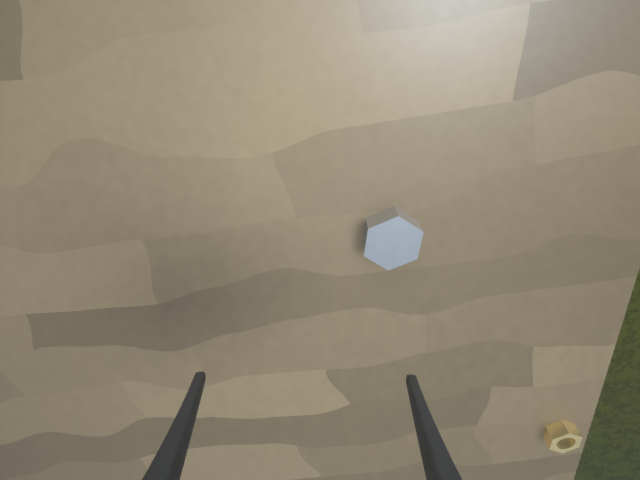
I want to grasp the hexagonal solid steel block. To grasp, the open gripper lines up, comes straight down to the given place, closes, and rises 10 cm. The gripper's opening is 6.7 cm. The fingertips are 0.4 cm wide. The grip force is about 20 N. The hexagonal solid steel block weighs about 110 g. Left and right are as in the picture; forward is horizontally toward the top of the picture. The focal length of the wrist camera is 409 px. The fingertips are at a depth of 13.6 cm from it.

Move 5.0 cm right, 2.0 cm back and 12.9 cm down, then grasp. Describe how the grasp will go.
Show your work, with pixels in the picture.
Open fingertips: (336, 233) and (441, 236)
Their height above the table: 0.6 cm
Way in: clear.
The fingers overlap it by 0.8 cm from their tips.
Width at the pads: 3.3 cm
Once gripped, the pads press on it head-on.
Weight: about 110 g
Center of mass: (391, 238), 0.2 cm horizontally from the middle of where it's gripped
The pads can hold that.
Answer: It's held firmly, and lifts cleanly.

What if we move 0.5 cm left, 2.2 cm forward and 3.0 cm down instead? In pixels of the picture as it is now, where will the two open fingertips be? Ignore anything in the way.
(201, 268) and (383, 271)
